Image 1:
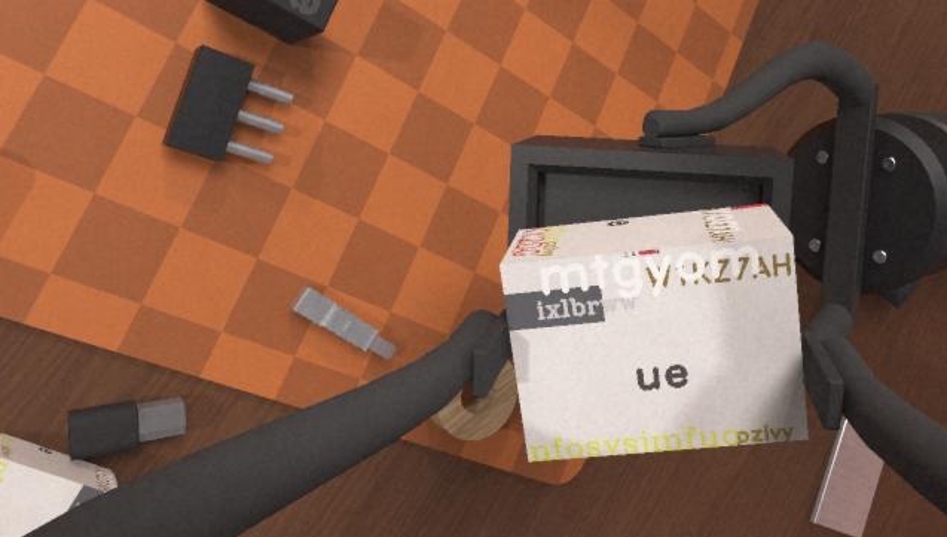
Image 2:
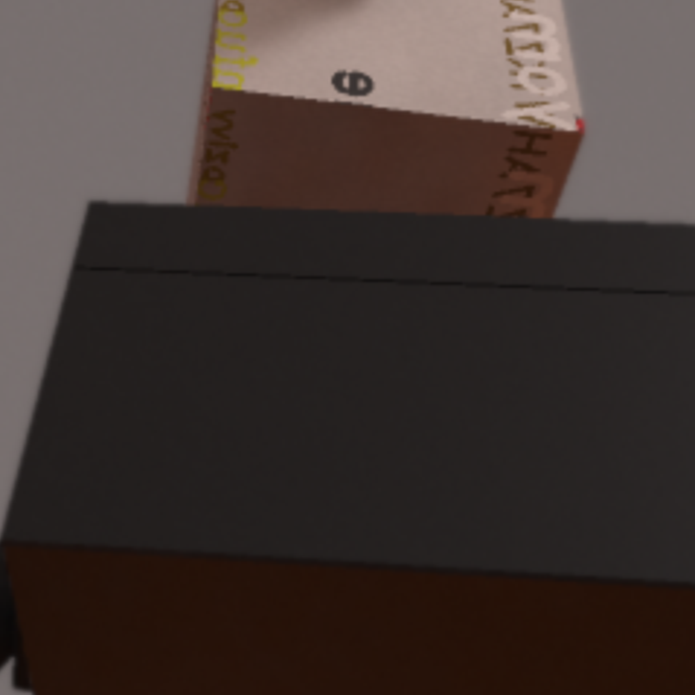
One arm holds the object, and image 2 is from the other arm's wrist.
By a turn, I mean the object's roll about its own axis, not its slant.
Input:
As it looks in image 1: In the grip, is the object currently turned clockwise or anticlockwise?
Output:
Anticlockwise
